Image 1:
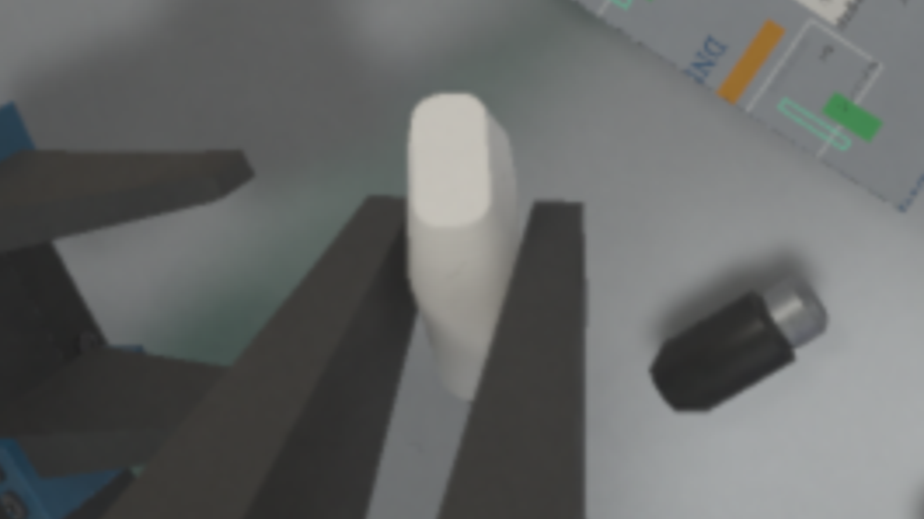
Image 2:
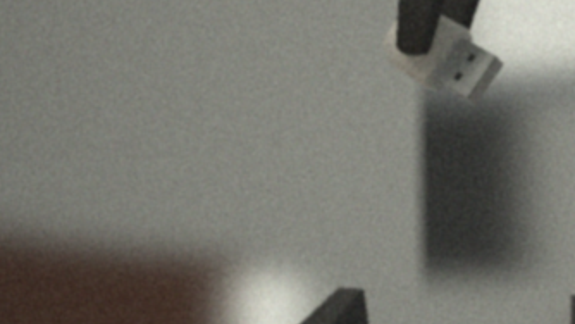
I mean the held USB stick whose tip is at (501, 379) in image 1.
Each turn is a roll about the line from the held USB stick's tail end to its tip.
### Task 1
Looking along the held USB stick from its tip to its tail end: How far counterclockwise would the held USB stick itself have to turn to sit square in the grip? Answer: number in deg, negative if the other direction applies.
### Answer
9
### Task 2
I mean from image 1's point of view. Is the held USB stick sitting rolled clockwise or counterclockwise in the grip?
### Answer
Counterclockwise
